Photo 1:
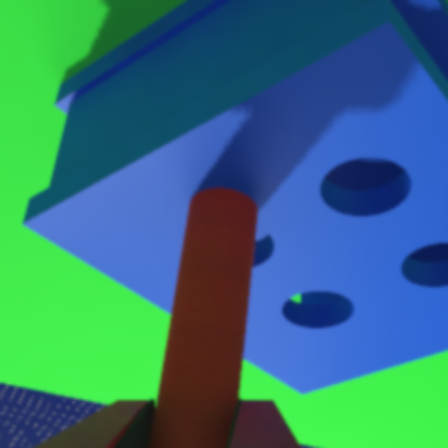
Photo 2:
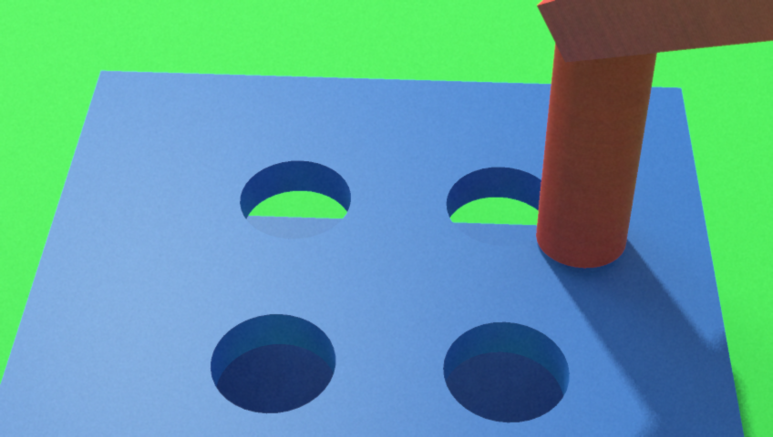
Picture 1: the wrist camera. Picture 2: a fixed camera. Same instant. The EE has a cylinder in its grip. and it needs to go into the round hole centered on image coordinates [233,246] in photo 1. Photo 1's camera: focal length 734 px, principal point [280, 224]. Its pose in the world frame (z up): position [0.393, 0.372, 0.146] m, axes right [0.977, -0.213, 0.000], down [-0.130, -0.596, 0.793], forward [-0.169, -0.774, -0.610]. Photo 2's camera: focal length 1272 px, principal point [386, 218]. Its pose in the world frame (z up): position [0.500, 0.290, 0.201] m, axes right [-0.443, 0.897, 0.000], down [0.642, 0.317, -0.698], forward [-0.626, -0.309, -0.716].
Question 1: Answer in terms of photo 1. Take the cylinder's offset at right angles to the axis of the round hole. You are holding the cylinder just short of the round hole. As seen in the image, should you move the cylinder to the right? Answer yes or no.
Yes
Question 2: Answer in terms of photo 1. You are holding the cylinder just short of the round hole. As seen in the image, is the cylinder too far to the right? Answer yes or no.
No
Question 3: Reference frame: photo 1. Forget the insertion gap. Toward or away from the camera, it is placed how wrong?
Too much toward the camera
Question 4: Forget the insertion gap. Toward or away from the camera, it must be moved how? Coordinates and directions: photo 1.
Away from the camera
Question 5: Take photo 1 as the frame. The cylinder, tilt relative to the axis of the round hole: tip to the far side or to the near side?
Near side
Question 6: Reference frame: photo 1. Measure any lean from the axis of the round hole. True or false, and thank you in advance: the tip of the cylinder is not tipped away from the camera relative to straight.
True
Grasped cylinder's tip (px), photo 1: [223, 208]
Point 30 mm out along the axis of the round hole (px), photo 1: [227, 363]
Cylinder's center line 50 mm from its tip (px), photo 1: [193, 437]
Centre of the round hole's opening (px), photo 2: [502, 205]
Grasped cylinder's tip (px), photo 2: [581, 237]
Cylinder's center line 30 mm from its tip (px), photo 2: [600, 89]
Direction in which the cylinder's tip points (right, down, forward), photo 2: [0.00, 0.76, 0.65]
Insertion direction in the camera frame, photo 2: [0.00, 0.70, 0.72]
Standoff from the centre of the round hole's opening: 1 mm
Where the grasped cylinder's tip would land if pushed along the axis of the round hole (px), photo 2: [580, 240]
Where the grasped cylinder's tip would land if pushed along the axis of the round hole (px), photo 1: [223, 205]
